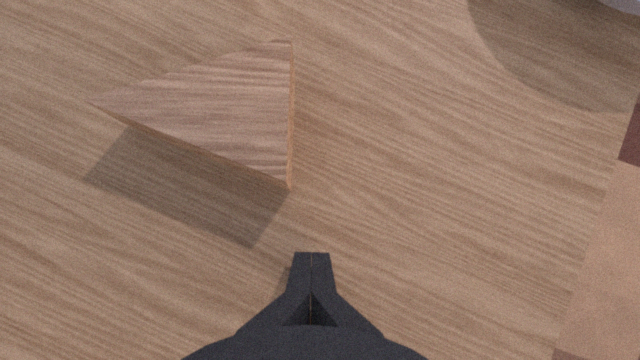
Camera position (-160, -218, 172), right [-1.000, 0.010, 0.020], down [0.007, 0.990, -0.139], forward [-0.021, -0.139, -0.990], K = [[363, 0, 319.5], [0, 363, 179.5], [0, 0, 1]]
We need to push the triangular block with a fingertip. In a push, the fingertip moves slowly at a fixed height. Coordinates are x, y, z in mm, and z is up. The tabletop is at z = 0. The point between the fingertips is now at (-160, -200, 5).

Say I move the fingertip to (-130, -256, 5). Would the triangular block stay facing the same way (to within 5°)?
No

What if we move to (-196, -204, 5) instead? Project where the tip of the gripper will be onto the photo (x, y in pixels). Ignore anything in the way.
(392, 261)

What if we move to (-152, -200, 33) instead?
(291, 279)
